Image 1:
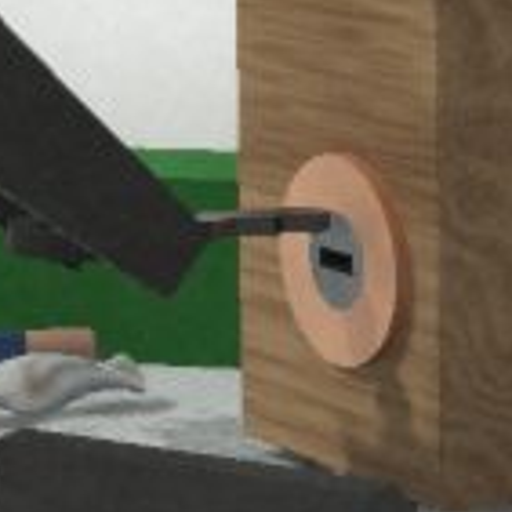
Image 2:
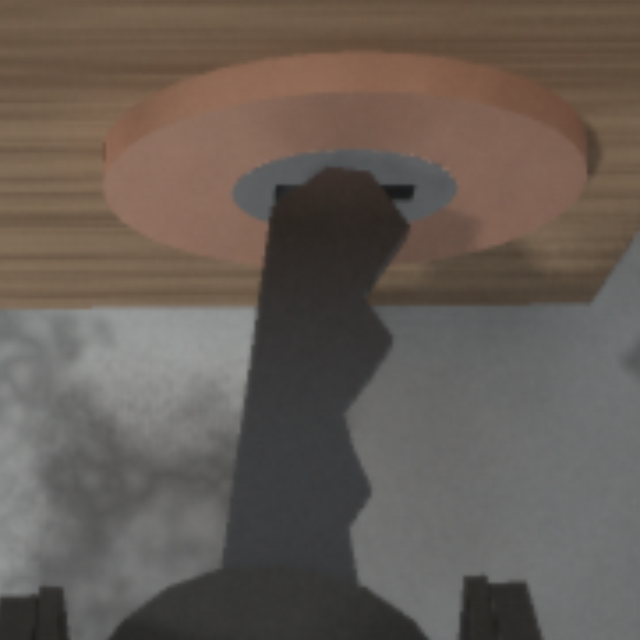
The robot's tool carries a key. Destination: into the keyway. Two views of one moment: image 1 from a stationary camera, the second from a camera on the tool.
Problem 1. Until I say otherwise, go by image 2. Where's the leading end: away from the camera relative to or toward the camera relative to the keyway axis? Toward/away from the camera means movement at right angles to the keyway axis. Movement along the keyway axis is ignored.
Toward

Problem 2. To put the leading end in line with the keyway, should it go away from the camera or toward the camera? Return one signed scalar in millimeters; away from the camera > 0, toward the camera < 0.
6
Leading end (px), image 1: (326, 218)
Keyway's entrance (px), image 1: (336, 260)
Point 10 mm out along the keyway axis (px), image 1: (277, 266)
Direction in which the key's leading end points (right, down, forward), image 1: [0.98, -0.05, 0.18]
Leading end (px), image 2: (347, 177)
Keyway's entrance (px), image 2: (344, 192)
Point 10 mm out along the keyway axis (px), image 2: (347, 342)
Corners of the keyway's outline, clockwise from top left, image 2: (275, 184), (416, 183), (411, 200), (274, 201)
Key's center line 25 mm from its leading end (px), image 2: (294, 577)
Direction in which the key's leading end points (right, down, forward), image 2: [0.13, -0.98, 0.12]
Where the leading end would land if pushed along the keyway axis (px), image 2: (347, 155)
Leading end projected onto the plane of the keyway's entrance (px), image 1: (335, 217)

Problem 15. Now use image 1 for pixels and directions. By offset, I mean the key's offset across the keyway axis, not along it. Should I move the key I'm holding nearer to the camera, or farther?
I should move it farther.

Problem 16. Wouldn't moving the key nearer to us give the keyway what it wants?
No

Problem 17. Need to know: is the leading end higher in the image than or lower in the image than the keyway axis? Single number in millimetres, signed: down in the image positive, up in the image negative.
-6
